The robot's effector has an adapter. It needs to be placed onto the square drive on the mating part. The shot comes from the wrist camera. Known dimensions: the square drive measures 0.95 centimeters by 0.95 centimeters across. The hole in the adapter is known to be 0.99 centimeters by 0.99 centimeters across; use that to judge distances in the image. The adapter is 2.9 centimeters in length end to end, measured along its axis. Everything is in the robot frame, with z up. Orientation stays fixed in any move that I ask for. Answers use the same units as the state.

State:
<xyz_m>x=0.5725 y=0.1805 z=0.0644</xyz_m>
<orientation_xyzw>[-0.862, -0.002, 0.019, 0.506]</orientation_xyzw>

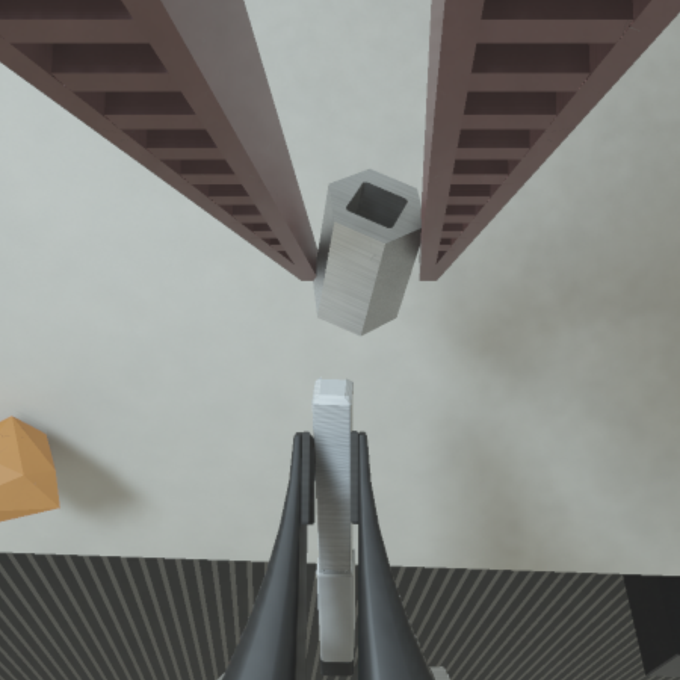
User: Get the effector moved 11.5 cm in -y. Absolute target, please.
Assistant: x=0.5725 y=0.0655 z=0.0644
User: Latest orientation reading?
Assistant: [-0.862, -0.002, 0.019, 0.506]
